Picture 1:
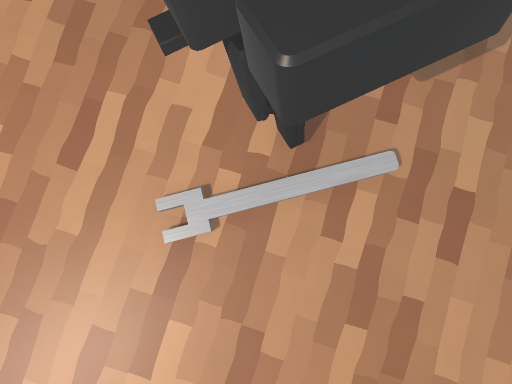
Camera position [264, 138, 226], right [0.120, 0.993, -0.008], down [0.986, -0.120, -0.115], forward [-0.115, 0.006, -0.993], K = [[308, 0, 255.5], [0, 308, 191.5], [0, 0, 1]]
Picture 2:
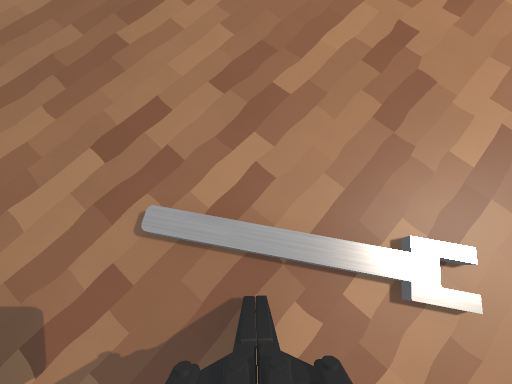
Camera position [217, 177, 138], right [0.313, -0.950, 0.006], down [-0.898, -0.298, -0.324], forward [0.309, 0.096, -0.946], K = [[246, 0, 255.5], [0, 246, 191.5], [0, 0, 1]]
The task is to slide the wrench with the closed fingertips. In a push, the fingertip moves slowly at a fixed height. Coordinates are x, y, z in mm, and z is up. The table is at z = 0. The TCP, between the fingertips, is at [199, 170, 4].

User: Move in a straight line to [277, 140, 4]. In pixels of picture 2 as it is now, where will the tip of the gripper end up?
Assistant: [348, 194]

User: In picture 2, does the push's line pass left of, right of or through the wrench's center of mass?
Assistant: Left of it

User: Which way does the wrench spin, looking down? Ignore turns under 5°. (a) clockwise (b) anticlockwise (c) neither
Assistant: a
